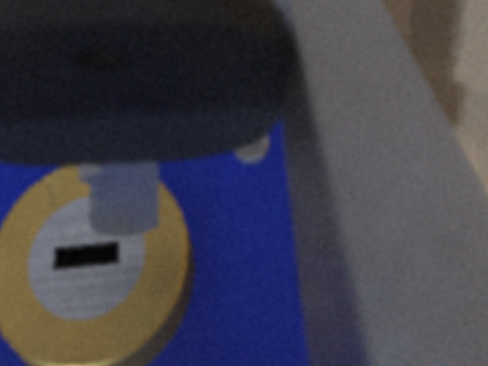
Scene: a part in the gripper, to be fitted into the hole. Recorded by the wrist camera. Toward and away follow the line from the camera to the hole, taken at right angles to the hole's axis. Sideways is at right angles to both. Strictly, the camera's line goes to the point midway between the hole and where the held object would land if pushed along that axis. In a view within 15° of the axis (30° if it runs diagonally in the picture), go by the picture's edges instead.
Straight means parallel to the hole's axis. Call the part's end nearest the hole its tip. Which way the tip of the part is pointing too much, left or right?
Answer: It points too much to the left.
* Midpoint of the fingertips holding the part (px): (109, 16)
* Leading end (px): (124, 225)
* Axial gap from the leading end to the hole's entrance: 7.4 mm
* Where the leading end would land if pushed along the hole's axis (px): (137, 251)
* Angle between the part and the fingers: 73°
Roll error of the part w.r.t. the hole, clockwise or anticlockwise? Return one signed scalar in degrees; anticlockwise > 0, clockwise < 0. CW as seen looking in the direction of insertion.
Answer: 0
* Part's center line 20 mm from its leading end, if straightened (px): (84, 137)
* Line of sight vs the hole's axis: 25°
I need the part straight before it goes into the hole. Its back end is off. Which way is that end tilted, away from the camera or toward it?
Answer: Toward the camera.
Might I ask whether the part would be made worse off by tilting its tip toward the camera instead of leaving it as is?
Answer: No
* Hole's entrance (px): (86, 255)
